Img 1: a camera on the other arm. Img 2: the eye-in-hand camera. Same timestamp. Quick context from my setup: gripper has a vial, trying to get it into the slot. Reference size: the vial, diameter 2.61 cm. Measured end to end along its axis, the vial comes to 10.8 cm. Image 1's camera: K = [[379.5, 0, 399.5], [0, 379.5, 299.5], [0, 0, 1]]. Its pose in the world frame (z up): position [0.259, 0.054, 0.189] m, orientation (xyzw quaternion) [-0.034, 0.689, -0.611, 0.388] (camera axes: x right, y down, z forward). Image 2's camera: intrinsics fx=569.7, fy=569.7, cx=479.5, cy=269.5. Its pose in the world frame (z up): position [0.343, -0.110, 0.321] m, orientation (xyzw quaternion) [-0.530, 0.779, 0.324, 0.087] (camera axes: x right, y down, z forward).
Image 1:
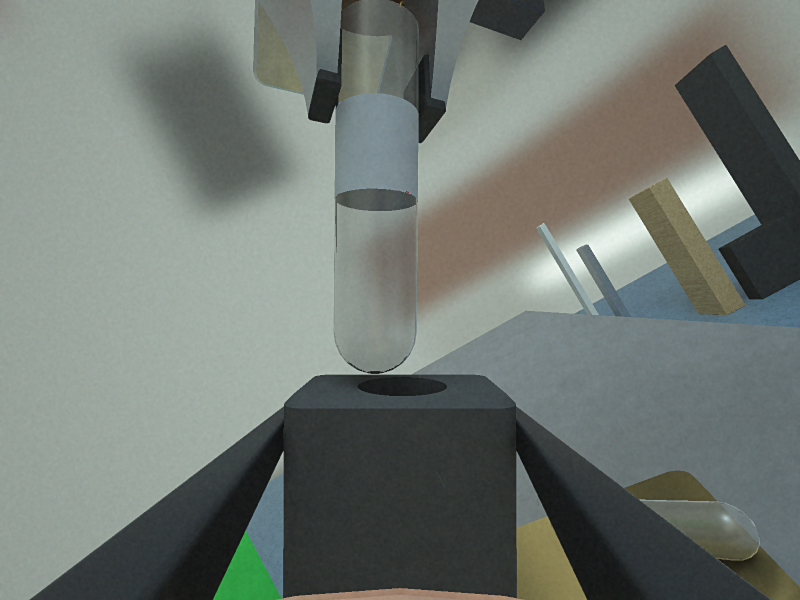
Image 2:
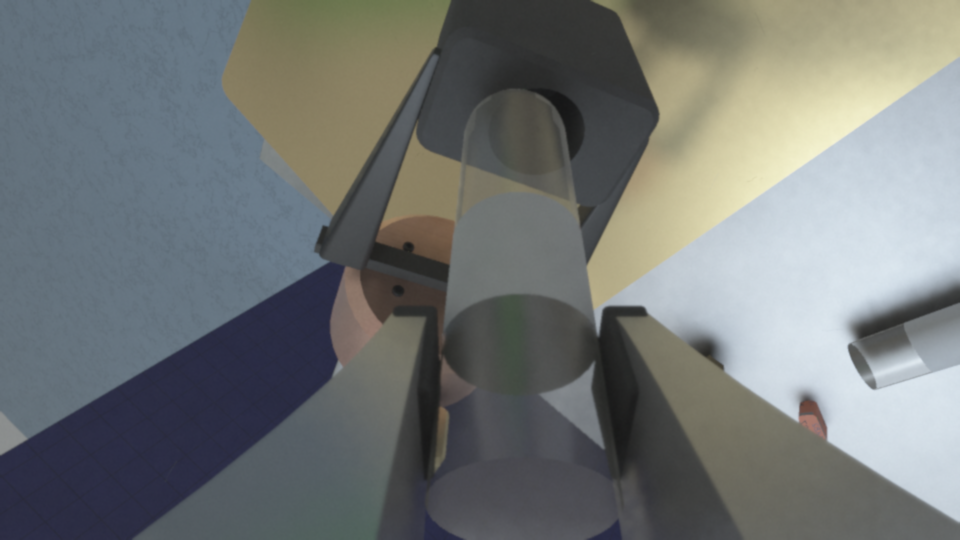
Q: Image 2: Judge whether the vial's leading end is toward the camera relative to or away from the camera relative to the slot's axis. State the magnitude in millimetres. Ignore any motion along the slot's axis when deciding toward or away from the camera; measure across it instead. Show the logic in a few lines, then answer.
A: Image 2: tip at x=513, y=118, slot at x=536, y=134
Image 1: tip at x=375, y=372, slot at x=402, y=385
Let g be the gap along the axis, d the offset away from image 2's camera, and s the offset to the right in image 2
s ≈ -6.0 mm
In image 2 it looks -4.8 mm out along the axis: 0.48 g + 0.88 d + 0.03 s = -4.8
In image 1 it looks 4.0 mm out along the axis: 0.98 g - 0.18 d + 0.09 s = 4.0
Solving: g = 3.3 mm, d = -7.1 mm
Final answer: 7.1 mm toward
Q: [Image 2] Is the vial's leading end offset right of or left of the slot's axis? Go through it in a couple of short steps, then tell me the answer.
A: Tip at x=513, y=118, slot at x=536, y=134
Gap along the axis ≈ 3.3 mm
Pushed straight in, it lands at x=513, y=112
Its miss has a component of 21.6 px left
Scale that way ≈ 3.57 px/mm
Offset = 21.6 / 3.57 = 6.1 mm
Final answer: Left
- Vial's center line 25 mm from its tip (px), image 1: x=375, y=293
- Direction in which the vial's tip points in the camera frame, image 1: [-0.01, 1.00, -0.01]
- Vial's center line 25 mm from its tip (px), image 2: x=515, y=167
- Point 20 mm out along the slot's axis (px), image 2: x=539, y=172
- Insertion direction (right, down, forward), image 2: [0.04, -0.67, 0.74]
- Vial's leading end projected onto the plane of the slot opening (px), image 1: x=375, y=383
